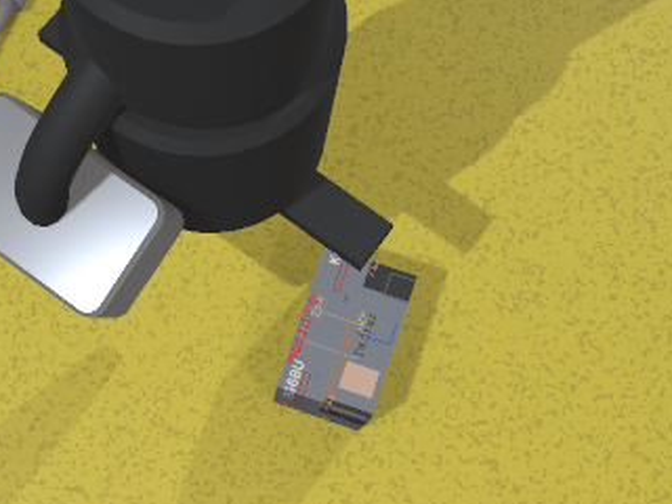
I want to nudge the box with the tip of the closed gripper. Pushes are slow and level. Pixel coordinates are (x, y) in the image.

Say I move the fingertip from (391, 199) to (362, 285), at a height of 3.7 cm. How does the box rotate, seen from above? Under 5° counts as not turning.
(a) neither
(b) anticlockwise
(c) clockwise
a
